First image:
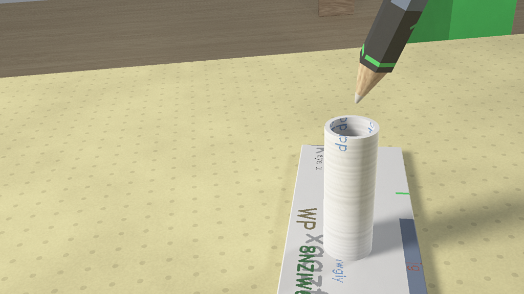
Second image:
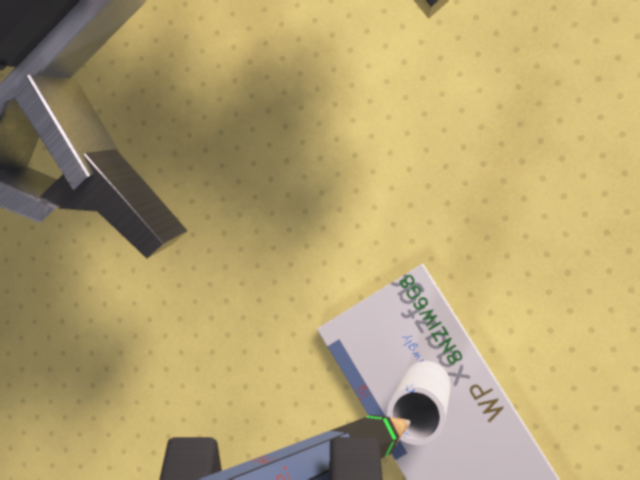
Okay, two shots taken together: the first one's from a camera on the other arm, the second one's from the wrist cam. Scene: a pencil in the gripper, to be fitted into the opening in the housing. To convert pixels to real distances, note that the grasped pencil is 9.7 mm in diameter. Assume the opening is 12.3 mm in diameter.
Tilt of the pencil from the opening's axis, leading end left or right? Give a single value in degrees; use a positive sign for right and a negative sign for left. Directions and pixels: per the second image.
23
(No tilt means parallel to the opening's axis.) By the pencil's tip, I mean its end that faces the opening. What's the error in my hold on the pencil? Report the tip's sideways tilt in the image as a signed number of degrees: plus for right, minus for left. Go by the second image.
23°
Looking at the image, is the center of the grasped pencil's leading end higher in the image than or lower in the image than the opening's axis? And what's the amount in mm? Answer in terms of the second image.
Higher, 0.2 mm
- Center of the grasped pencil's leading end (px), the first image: (356, 102)
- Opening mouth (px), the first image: (351, 126)
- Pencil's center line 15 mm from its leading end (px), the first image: (378, 56)
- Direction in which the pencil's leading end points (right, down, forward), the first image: [-0.25, 0.71, 0.66]
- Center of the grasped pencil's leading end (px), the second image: (408, 422)
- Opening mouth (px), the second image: (415, 415)
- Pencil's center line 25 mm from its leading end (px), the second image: (353, 446)
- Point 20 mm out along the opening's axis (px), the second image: (408, 436)
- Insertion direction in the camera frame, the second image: [0.23, 0.02, 0.97]
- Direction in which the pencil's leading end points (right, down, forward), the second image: [0.59, 0.03, 0.81]
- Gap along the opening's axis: 7.6 mm
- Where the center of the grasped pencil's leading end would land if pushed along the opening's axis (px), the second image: (411, 414)
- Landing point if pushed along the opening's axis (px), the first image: (355, 127)
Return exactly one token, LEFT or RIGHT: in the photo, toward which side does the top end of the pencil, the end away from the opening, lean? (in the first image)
RIGHT
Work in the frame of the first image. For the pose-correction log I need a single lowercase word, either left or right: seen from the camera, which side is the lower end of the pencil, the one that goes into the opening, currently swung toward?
left
